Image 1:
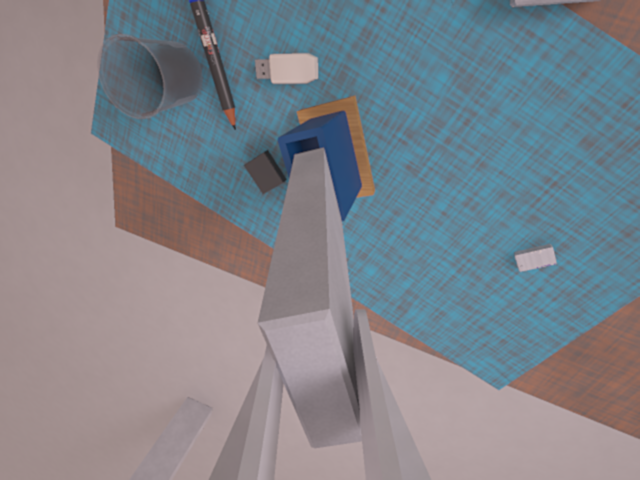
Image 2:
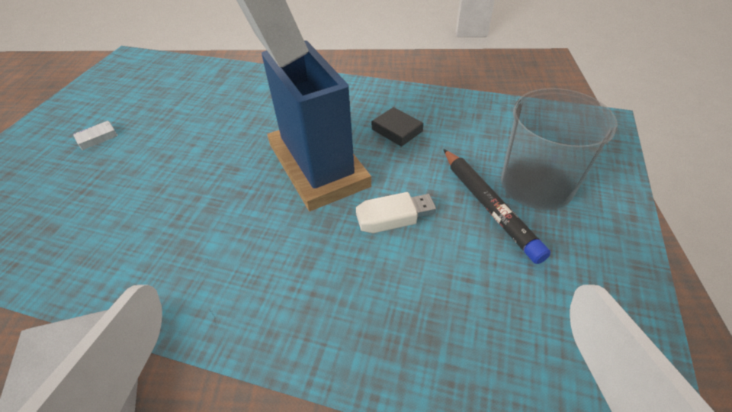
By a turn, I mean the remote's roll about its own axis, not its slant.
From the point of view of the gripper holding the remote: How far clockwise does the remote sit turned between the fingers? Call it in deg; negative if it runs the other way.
-14
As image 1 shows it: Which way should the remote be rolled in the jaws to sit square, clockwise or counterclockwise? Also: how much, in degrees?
14° clockwise
